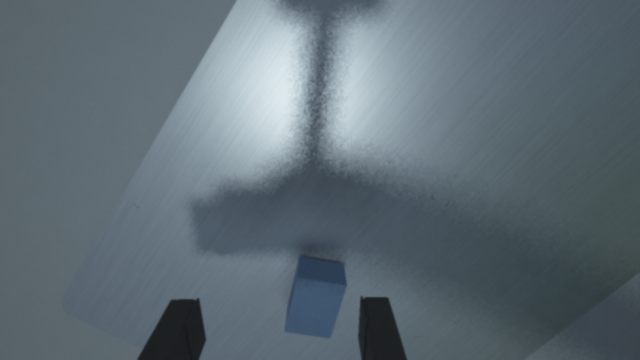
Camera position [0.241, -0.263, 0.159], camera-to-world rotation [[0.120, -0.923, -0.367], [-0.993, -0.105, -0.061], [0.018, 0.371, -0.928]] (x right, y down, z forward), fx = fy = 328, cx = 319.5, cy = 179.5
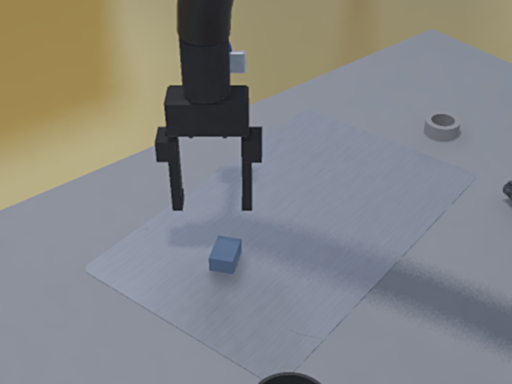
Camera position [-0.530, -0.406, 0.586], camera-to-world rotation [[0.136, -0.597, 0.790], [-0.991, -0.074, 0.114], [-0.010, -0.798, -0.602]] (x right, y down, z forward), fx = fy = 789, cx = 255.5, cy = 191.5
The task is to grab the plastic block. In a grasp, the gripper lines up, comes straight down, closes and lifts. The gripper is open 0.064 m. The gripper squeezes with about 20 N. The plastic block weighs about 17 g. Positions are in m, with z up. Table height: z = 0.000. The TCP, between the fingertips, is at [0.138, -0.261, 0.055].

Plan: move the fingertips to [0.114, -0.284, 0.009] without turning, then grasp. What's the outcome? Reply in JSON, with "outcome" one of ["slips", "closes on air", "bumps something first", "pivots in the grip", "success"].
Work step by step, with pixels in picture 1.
Open fingertips: [269, 292] and [381, 291]
Their height above the table: 0.009 m
Way in: clear.
The fingers overlap it by 0.009 m from their tips.
Width at the pads: 0.029 m
Once gripped, the pads press on it head-on.
Weight: about 17 g
Center of mass: [314, 297], 0.004 m horizontally from the middle of where it's gripped
The pads can hold that.
Answer: {"outcome": "success"}
